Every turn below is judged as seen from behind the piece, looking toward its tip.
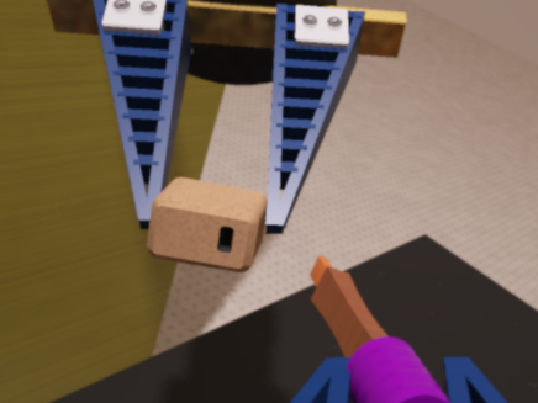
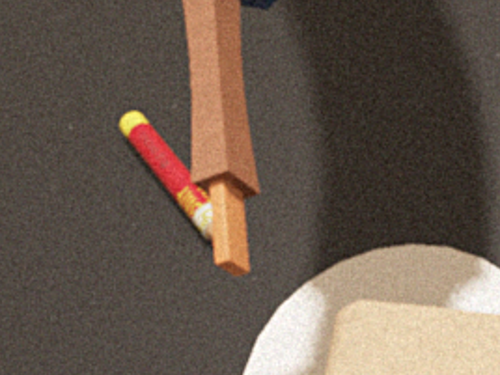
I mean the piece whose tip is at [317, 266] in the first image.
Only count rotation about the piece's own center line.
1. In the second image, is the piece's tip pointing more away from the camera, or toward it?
Toward

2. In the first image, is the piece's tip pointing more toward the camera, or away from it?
Away

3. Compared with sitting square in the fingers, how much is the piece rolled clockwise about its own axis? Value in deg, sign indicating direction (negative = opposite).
28

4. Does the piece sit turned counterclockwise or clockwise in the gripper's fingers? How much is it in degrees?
Clockwise, 28°
